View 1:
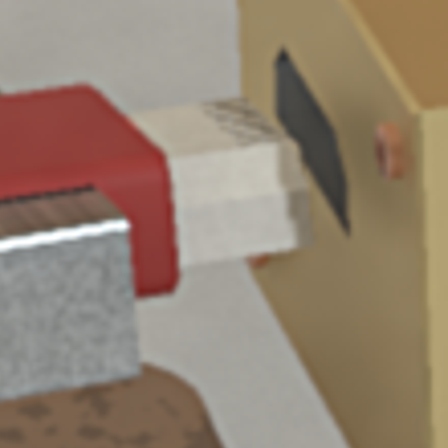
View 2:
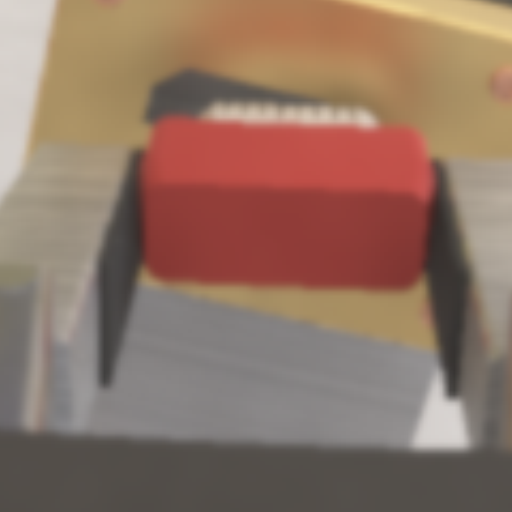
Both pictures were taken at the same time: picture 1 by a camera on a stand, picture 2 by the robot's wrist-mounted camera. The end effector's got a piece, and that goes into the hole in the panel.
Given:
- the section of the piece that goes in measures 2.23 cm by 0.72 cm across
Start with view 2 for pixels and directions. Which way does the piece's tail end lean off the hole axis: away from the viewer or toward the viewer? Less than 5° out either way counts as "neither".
neither
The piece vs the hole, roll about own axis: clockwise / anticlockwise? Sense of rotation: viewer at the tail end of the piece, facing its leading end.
anticlockwise
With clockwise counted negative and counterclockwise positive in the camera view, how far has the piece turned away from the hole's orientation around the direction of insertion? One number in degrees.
+12°
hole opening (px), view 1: [310, 132]
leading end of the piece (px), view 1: [275, 164]
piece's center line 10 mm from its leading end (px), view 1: [144, 184]
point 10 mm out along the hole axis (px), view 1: [180, 151]
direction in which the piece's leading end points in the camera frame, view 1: [0.94, -0.13, 0.32]
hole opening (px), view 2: [249, 116]
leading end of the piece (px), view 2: [288, 137]
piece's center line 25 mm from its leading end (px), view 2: [285, 224]
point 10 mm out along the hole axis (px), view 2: [244, 145]
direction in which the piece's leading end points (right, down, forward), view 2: [0.03, -0.26, 0.96]
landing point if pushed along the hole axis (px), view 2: [289, 125]
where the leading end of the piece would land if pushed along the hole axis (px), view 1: [325, 157]
